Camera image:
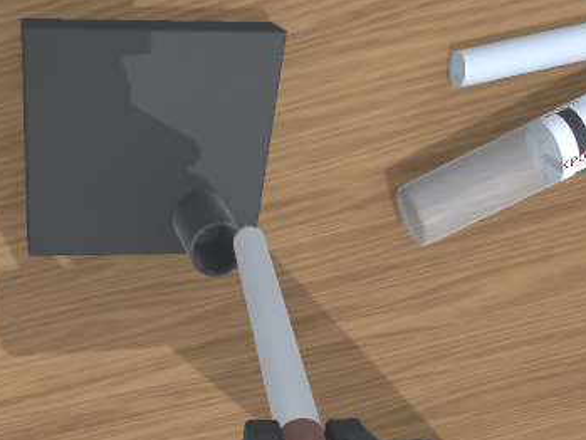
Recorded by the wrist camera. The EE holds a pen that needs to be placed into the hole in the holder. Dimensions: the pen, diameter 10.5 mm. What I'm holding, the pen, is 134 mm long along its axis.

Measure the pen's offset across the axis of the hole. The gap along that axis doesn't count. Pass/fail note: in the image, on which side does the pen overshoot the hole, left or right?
Right
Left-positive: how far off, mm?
-5.6 mm
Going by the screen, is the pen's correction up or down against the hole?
The correction is down on the screen.
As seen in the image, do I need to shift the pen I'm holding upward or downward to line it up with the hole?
downward
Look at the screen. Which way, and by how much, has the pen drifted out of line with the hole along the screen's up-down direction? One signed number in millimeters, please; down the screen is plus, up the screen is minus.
-13.7 mm
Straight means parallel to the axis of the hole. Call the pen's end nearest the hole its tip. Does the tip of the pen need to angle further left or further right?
Further left
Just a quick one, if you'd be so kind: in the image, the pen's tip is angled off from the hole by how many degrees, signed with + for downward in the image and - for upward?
-2°
